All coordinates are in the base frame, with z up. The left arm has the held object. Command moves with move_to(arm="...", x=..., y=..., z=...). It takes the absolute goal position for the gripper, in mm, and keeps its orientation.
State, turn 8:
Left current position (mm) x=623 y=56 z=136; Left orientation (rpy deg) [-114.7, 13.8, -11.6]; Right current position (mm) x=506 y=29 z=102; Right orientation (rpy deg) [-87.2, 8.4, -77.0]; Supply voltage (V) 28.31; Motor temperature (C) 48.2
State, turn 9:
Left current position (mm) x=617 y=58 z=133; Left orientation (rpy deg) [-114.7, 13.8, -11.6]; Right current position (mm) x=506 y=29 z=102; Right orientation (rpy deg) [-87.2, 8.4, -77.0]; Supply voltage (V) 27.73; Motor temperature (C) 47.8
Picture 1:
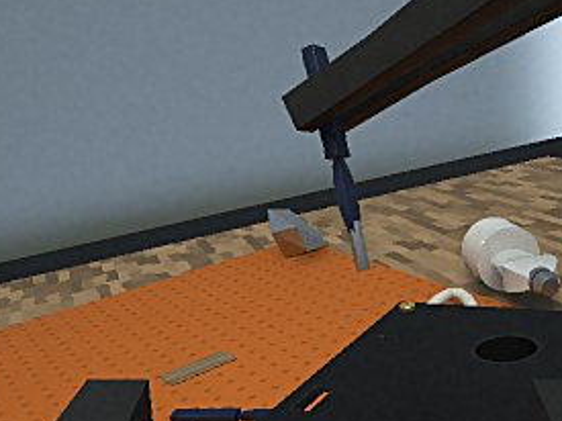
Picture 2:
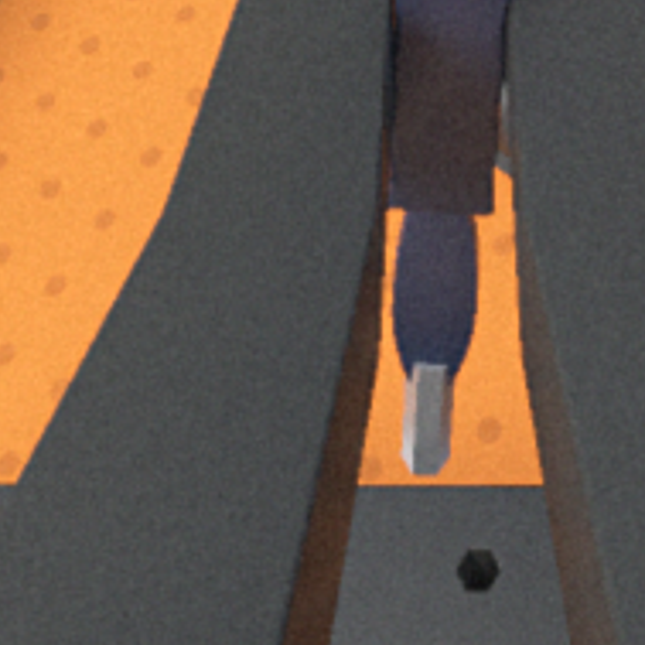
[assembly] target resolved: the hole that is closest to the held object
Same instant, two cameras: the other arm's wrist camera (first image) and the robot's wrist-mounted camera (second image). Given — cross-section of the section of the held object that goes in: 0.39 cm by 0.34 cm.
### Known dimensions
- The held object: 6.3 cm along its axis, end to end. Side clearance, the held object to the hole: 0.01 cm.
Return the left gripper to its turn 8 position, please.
move_to(arm="left", x=623, y=56, z=136)

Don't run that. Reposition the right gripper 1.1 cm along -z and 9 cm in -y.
move_to(arm="right", x=506, y=-61, z=91)
